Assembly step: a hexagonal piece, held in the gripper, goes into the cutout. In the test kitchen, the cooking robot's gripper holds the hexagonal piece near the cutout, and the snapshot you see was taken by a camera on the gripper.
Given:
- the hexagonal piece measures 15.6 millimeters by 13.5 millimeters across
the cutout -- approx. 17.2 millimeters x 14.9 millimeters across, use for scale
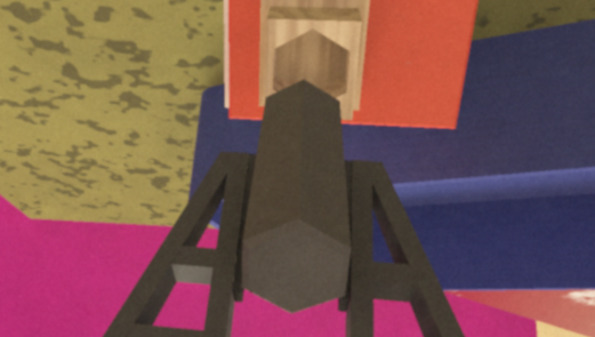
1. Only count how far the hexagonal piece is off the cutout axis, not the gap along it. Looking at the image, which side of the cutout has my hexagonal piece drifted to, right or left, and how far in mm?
Left, 1 mm

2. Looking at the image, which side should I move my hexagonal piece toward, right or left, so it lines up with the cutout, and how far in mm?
Right, 1 mm

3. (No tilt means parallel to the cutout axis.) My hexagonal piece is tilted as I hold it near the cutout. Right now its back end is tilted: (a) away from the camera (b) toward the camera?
a

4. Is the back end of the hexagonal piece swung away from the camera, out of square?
Yes

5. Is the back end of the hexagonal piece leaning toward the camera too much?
No

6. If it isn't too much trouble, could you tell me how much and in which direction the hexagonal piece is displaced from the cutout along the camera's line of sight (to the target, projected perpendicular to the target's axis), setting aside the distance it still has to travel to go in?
5 mm away from the camera
